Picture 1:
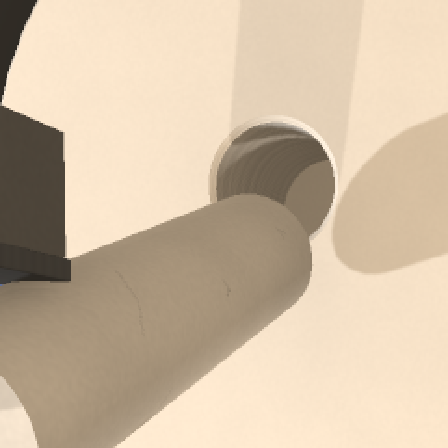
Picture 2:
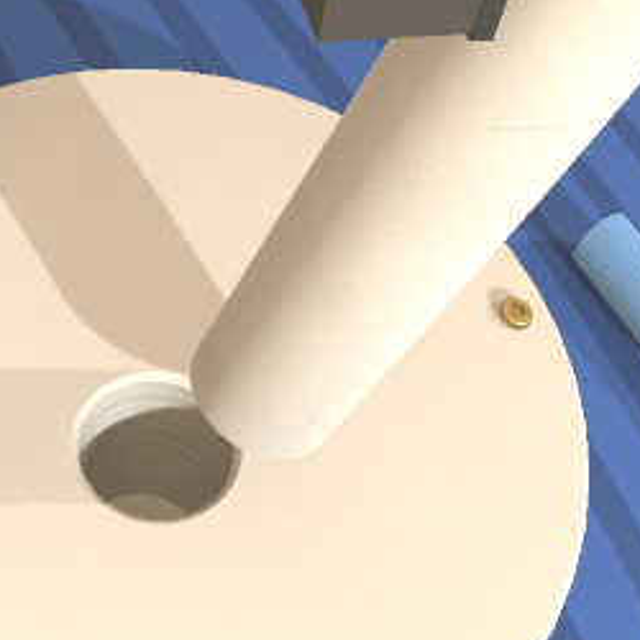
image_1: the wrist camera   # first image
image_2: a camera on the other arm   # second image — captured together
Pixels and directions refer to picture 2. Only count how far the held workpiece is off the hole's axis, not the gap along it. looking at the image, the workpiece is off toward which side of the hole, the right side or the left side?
the right side
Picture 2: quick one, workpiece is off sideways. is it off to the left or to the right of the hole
to the right
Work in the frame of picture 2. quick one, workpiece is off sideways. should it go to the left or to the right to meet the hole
to the left
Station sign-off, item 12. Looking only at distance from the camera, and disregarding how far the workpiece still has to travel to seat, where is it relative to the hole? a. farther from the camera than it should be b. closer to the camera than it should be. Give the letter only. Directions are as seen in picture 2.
a
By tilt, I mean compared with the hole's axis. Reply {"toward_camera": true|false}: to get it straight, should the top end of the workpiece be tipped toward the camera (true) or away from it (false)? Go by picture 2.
{"toward_camera": true}
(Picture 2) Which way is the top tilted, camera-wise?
Away from the camera.
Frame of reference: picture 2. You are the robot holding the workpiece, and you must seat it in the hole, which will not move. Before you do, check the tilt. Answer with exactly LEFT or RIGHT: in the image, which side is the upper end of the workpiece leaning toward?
RIGHT
